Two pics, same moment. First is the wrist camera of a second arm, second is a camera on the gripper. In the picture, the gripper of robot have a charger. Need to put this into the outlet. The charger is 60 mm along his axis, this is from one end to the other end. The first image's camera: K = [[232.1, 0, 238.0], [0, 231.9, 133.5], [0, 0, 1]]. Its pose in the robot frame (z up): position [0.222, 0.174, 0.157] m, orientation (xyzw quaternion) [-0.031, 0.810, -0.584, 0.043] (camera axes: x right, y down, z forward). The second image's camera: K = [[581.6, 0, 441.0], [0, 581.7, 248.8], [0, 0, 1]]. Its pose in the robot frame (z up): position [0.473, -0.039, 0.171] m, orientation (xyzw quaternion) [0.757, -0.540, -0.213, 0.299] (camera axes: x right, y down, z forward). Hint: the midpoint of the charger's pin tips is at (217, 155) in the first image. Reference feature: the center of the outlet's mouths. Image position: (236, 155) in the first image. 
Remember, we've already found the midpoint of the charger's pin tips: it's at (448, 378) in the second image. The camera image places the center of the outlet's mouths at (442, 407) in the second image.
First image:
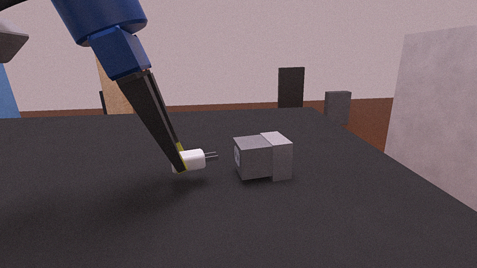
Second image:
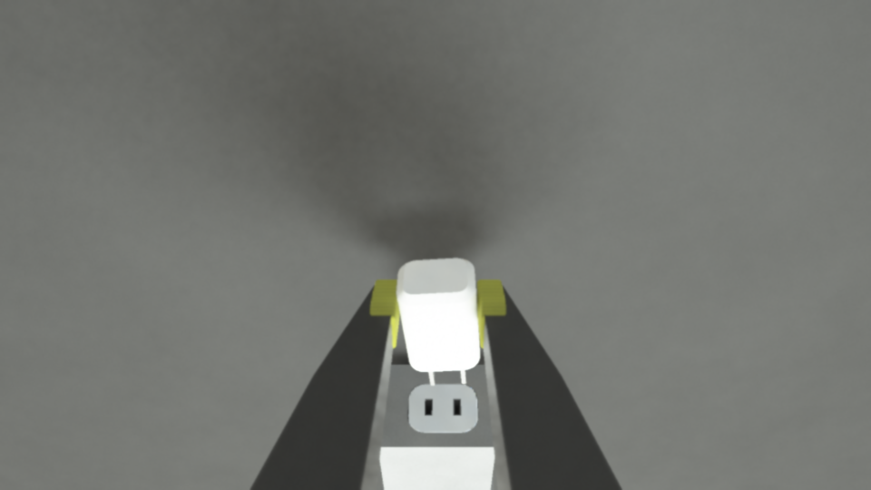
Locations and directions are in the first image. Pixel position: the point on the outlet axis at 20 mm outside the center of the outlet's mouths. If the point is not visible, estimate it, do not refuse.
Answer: (222, 157)
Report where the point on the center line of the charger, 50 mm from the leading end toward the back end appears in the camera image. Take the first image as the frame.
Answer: (179, 162)
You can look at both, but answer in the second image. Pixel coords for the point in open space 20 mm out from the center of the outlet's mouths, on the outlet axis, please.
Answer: (443, 381)
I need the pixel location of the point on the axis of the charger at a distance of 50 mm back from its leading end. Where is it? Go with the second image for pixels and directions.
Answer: (437, 295)
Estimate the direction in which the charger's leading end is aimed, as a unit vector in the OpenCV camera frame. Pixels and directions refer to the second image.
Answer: [0.08, 0.73, 0.68]
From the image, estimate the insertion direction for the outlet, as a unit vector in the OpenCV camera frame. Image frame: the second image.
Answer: [0.00, 0.73, 0.68]
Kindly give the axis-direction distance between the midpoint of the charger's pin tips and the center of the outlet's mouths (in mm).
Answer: 26.3 mm
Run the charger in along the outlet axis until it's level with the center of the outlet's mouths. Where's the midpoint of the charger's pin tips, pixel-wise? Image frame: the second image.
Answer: (447, 412)
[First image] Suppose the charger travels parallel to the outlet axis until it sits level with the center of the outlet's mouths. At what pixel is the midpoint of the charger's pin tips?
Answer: (236, 153)
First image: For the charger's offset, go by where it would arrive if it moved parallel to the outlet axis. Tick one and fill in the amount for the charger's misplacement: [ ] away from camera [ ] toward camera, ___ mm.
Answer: Away from camera, 0.8 mm
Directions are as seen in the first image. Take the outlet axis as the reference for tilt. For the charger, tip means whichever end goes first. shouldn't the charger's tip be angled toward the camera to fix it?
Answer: yes
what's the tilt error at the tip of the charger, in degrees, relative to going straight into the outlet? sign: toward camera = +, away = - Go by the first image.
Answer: -4°
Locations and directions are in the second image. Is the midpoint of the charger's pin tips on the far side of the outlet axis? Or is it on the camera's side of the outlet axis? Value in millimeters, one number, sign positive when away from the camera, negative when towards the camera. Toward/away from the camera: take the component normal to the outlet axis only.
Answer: -2.9
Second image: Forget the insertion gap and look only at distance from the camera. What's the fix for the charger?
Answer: Move it away from the camera.
